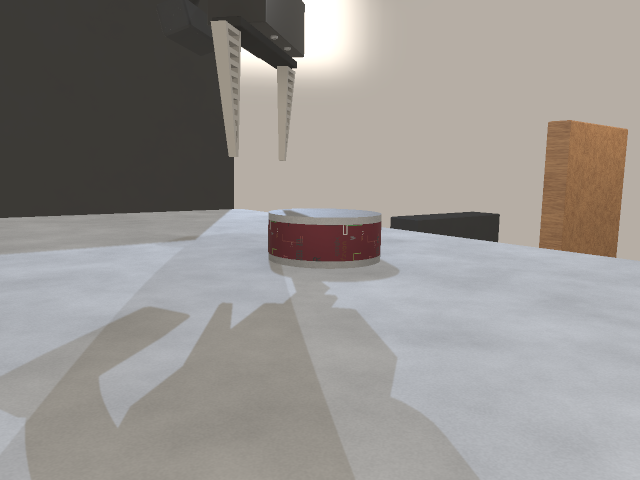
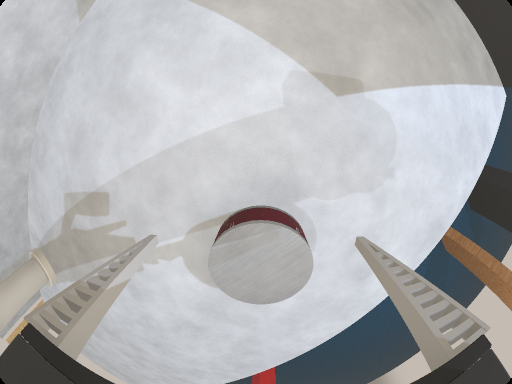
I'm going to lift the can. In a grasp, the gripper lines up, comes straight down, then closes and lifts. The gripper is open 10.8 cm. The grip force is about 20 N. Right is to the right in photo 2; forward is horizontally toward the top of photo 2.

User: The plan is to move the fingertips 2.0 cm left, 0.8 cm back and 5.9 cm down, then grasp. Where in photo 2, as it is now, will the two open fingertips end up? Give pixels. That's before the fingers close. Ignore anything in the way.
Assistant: (170, 210) and (299, 212)

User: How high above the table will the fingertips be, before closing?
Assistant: 1.5 cm

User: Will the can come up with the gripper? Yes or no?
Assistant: No

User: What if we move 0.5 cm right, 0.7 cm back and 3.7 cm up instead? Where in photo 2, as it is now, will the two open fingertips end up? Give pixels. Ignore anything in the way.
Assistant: (135, 295) and (392, 295)

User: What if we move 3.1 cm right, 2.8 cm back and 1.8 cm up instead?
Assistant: (209, 304) and (397, 290)
